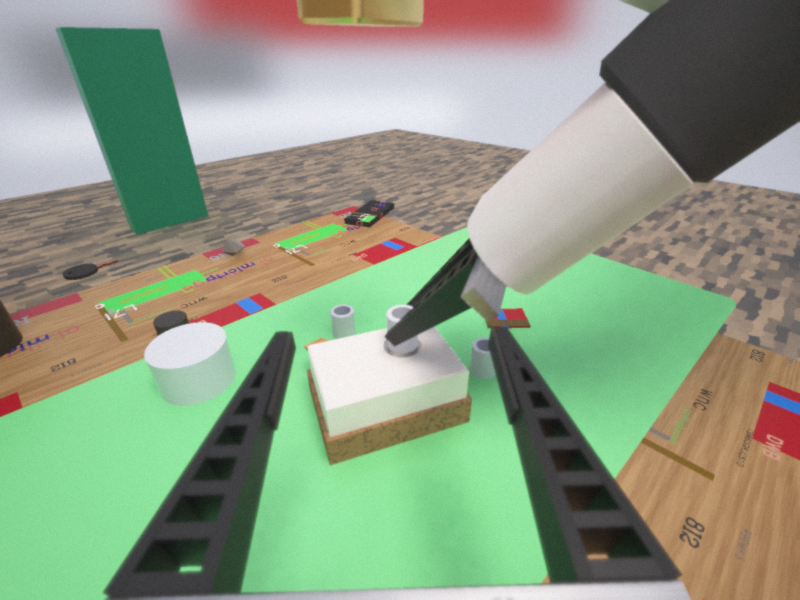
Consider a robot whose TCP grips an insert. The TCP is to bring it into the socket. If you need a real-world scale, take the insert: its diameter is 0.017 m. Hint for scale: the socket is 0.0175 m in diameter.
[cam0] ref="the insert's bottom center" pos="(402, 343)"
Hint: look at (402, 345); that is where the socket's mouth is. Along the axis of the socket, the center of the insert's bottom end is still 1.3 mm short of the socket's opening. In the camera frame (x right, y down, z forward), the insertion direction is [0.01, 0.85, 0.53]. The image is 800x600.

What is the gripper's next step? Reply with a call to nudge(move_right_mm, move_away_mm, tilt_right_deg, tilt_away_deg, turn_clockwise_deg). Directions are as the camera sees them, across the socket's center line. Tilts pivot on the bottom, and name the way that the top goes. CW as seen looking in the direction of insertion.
nudge(-0.1, 0.2, 0, 0, 0)
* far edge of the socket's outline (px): (402, 335)
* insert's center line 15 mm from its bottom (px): (402, 321)
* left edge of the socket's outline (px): (386, 345)
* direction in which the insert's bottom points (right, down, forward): [0.01, 0.85, 0.53]
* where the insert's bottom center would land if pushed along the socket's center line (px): (402, 345)
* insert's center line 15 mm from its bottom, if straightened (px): (402, 321)
